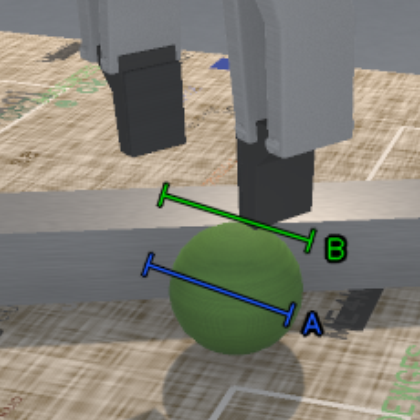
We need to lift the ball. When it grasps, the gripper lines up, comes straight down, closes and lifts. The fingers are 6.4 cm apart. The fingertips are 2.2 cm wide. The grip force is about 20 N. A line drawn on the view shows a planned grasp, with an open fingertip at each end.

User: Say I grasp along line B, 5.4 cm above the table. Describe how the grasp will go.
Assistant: The fingers miss it, and close on air.
